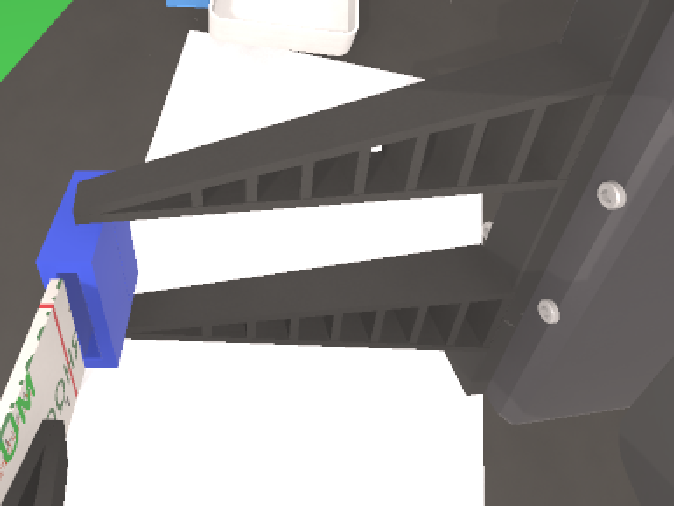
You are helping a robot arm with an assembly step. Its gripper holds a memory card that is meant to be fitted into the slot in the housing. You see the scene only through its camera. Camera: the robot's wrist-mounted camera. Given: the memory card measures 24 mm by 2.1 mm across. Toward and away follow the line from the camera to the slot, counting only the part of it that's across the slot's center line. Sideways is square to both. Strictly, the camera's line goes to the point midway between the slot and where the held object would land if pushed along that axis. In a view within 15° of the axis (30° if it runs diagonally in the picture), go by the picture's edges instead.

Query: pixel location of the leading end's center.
(69, 326)
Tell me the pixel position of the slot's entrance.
(80, 319)
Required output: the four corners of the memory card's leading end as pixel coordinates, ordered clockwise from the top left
(50, 278), (63, 278), (85, 368), (74, 368)
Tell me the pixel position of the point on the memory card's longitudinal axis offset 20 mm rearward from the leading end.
(30, 440)
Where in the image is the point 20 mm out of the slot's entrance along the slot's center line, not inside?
(45, 436)
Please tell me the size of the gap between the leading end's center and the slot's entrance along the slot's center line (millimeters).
1.5 mm
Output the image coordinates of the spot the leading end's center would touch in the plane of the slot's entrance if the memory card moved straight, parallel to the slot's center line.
(71, 319)
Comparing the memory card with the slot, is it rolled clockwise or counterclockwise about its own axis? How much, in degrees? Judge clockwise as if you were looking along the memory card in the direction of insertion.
0 degrees
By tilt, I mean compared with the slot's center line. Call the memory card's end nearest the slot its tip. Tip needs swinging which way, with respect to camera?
Toward the camera.
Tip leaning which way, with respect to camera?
Away from the camera.
